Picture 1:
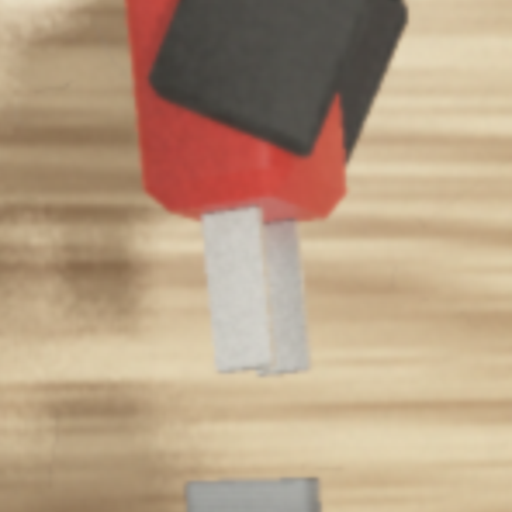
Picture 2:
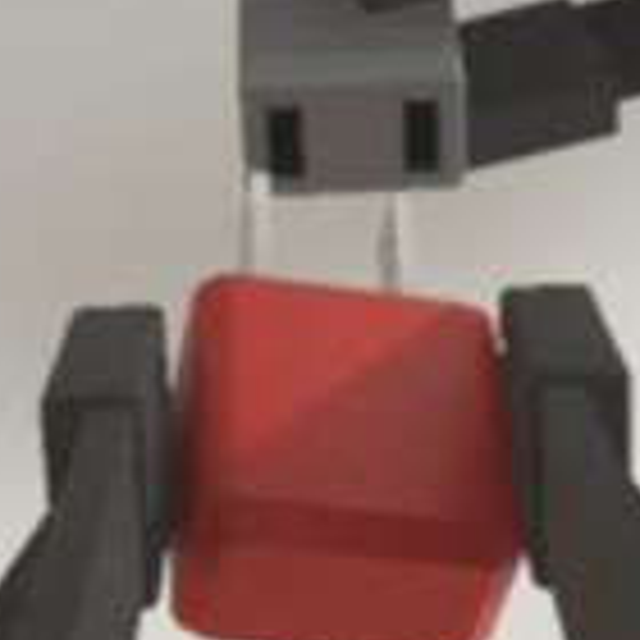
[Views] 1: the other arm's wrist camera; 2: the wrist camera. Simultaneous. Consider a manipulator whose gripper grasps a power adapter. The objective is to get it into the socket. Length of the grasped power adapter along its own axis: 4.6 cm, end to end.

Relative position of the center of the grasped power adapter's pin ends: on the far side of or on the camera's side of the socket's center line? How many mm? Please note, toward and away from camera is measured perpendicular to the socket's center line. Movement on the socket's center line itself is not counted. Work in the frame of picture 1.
far side, 3.0 mm

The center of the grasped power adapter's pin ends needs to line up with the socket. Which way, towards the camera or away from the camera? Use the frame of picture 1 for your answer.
towards

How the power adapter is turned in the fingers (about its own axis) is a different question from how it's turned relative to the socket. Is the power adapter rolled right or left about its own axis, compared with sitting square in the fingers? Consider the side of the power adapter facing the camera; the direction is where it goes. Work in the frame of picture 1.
left

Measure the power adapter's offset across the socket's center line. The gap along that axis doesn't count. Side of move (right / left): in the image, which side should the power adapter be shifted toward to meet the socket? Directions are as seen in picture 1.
Left

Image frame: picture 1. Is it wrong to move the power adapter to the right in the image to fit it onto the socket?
Yes

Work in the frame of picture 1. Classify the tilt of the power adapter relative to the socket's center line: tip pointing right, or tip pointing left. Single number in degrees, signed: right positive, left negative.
4

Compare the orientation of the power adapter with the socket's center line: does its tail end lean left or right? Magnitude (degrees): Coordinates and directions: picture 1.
left, 4 degrees

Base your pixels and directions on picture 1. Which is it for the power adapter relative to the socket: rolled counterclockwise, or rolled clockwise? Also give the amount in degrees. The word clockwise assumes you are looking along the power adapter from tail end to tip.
clockwise, 14 degrees
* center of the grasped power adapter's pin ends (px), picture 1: (265, 372)
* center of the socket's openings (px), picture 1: (255, 479)
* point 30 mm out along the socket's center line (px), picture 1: (247, 198)
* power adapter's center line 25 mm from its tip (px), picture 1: (244, 141)
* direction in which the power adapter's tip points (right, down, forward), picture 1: [0.09, 0.99, 0.07]
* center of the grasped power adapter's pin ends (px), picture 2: (323, 206)
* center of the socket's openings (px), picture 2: (353, 140)
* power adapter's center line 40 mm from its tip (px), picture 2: (343, 544)
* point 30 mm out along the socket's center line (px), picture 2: (367, 348)
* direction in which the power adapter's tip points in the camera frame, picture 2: [-0.05, -0.71, 0.70]
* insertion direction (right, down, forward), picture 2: [-0.04, -0.67, 0.74]
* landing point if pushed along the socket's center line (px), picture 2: (319, 132)
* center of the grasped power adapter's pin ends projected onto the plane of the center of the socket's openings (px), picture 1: (268, 478)
